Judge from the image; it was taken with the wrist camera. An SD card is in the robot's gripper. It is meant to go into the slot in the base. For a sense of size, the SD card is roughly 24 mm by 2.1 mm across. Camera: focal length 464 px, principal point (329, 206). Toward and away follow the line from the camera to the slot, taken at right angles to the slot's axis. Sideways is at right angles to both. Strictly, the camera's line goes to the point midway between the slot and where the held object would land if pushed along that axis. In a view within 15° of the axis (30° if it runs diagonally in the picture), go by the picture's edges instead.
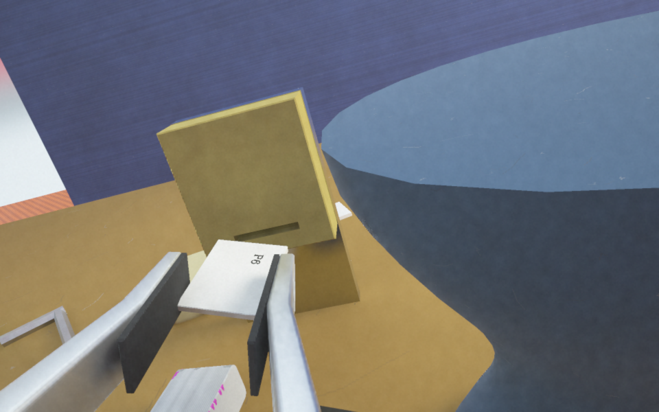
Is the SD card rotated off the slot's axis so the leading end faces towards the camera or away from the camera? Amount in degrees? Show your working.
If it were straight, the SD card would be seen about 30° from end-on
It's seen about 41° from end-on
Its rear end leans 41 - 30 = 11° away from the camera, so its leading end points towards the camera
Answer: towards, 11°
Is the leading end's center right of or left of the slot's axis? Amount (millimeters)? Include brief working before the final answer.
Leading end at (253, 245), slot at (266, 232)
Gap along the axis ≈ 14.3 mm
Pushed straight in, it lands at (261, 227)
Its miss has a component of 6.9 px left
Scale that way ≈ 2.76 px/mm
Offset = 6.9 / 2.76 = 2.5 mm
Answer: left, 2.5 mm
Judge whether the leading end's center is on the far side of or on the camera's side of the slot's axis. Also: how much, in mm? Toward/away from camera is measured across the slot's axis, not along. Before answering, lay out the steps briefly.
Leading end at (253, 245), slot at (266, 232)
Gap along the axis ≈ 14.3 mm
Pushed straight in, it lands at (261, 227)
Its miss has a component of 2.8 px towards the camera
Scale that way ≈ 2.45 px/mm
Offset = 2.8 / 2.45 = 1.1 mm
Answer: camera's side, 1.1 mm
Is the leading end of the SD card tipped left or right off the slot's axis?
right
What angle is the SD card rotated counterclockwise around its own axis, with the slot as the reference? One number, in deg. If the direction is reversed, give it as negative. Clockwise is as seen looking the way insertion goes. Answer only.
-15
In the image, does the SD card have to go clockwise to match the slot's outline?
No.
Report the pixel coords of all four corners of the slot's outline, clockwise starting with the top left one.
(233, 236), (297, 221), (300, 228), (236, 242)
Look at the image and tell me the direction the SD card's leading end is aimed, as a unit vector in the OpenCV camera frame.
[0.18, -0.52, 0.84]
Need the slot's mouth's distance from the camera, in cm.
17.1 cm
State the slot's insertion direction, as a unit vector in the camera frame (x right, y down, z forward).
[0.05, -0.38, 0.92]
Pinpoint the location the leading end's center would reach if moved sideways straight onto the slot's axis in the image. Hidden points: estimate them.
(258, 250)
